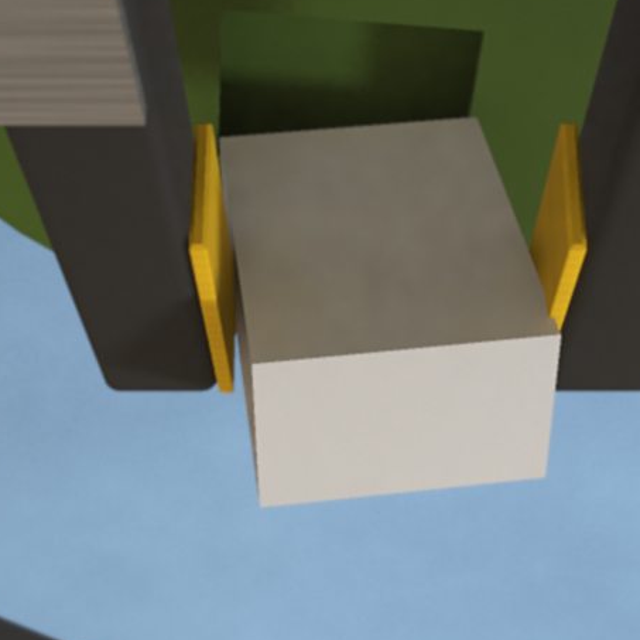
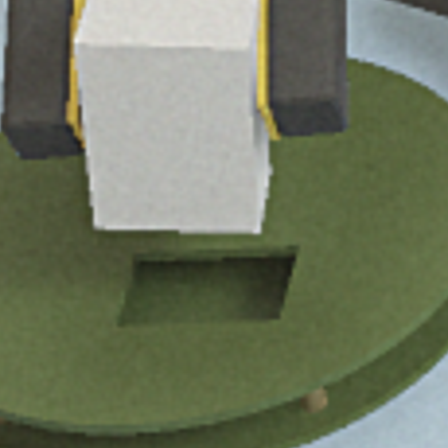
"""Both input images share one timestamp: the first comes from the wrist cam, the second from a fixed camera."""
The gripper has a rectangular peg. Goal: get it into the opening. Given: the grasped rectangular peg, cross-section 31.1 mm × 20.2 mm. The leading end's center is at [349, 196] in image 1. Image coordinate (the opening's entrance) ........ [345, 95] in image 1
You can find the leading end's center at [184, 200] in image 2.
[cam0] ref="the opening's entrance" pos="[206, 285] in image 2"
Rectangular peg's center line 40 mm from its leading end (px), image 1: [404, 416]
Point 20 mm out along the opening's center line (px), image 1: [343, 185]
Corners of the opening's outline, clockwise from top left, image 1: [221, 9], [484, 31], [460, 175], [216, 156]
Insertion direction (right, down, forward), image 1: [0.01, -0.66, 0.75]
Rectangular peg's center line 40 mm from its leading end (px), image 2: [168, 22]
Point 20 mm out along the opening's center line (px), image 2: [183, 206]
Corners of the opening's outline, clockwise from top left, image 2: [135, 252], [299, 245], [279, 320], [109, 326]
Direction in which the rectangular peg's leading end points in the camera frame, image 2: [-0.06, 0.78, 0.62]
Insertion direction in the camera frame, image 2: [0.09, 0.75, 0.65]
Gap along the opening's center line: 21.8 mm
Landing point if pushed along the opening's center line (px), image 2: [209, 286]
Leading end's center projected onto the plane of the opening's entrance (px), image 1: [350, 98]

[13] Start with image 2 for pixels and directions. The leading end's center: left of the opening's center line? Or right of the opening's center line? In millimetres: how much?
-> Right, 0.5 mm

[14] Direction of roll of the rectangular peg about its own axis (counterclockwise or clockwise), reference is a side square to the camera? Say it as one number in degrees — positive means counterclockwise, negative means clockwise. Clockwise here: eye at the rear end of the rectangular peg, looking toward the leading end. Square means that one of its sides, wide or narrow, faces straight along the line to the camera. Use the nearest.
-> -10

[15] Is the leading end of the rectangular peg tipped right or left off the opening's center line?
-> Left

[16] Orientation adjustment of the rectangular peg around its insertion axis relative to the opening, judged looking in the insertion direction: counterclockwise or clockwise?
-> clockwise

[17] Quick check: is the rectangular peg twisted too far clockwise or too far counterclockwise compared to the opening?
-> counterclockwise
